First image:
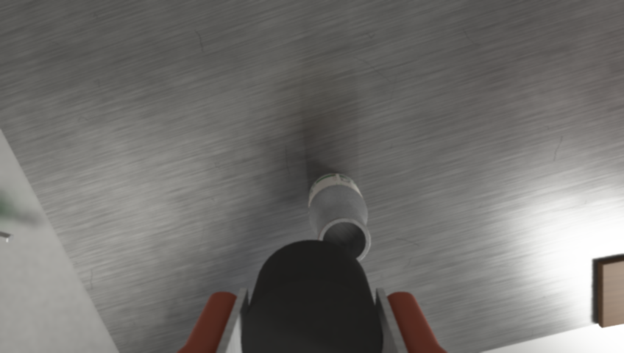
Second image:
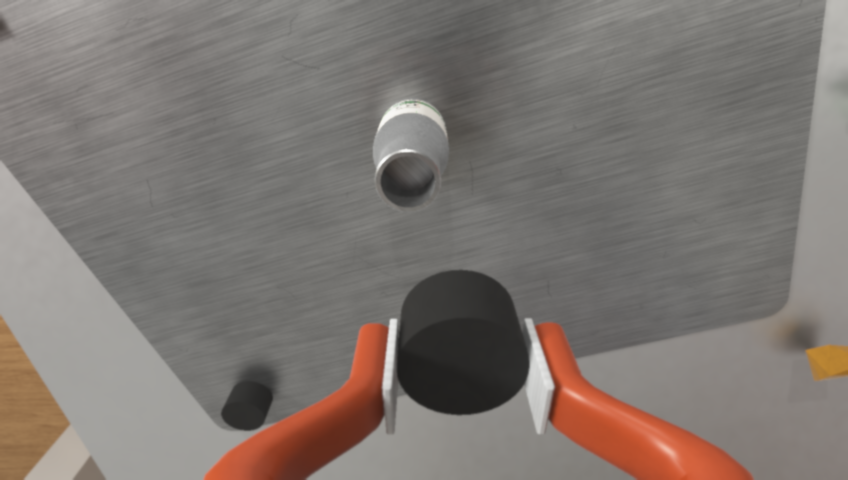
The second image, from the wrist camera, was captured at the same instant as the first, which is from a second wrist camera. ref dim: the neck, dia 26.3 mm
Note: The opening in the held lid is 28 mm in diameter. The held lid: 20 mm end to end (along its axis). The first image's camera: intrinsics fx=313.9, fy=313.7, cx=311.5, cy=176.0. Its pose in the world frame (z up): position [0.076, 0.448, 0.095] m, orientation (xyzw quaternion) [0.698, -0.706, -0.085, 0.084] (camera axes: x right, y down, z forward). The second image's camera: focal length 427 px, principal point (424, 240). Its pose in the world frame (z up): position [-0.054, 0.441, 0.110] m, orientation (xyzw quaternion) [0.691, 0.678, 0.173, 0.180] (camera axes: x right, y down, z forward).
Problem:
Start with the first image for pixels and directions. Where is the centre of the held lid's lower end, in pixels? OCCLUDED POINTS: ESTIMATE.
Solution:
(312, 290)

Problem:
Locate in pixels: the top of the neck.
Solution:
(344, 242)

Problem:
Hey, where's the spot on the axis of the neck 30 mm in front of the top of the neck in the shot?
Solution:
(351, 275)

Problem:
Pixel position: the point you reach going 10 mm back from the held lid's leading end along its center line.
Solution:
(312, 314)

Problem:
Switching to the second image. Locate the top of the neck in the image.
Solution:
(407, 182)

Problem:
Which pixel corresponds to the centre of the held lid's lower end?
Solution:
(457, 317)

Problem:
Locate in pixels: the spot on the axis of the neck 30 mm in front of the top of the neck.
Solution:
(404, 215)

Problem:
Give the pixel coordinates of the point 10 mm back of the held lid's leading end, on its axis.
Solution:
(460, 341)

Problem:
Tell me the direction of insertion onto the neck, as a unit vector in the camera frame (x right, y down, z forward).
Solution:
[0.00, -0.48, 0.88]

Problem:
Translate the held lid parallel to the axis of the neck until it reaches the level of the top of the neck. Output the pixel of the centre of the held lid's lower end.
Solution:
(447, 217)

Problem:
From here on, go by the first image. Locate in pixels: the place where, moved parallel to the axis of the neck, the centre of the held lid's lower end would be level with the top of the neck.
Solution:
(312, 212)

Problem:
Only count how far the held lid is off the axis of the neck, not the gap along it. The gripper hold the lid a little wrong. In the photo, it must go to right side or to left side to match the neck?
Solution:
Right side

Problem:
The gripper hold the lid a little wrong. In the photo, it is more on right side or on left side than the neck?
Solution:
Left side

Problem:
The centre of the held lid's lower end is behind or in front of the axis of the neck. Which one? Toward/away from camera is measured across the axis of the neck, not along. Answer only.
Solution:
in front

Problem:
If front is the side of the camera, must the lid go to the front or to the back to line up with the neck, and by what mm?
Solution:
To the back, 17.3 mm.
